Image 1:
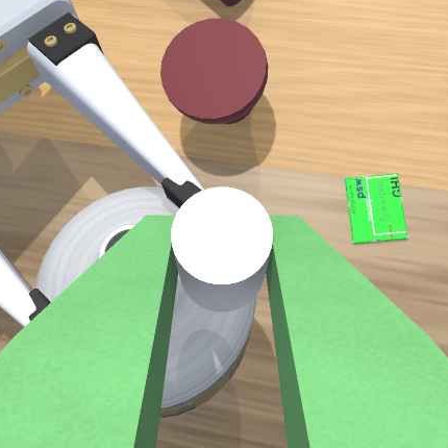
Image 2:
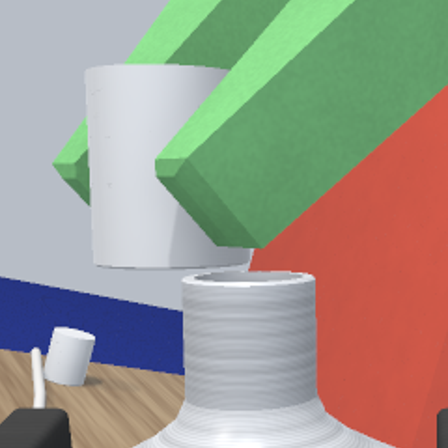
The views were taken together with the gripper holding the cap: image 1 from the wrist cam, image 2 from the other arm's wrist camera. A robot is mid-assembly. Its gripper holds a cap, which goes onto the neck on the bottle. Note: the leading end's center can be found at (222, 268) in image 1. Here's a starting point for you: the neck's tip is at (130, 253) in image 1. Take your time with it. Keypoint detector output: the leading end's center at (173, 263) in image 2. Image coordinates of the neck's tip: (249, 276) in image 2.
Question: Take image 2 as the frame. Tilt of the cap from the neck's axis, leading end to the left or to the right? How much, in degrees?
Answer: 0 degrees
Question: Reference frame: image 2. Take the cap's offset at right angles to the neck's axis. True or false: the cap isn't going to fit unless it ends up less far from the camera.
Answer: True
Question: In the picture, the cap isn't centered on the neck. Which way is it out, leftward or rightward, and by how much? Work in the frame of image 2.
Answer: Leftward, 9 mm
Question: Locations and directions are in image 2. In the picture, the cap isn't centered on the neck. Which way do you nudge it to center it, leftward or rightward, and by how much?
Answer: Rightward, 9 mm
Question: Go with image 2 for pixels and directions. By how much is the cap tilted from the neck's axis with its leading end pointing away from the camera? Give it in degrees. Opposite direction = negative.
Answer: 0
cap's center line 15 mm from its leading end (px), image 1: (222, 248)
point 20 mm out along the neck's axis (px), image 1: (117, 224)
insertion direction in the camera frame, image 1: [-0.01, 0.48, 0.88]
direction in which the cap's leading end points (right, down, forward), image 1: [-0.01, 0.48, 0.88]
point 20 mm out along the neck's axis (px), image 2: (245, 96)
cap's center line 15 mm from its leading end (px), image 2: (169, 148)
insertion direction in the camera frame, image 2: [0.00, 0.99, 0.13]
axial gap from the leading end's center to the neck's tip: 0 mm
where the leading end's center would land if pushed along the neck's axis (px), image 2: (173, 264)
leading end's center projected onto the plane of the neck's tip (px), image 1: (222, 268)
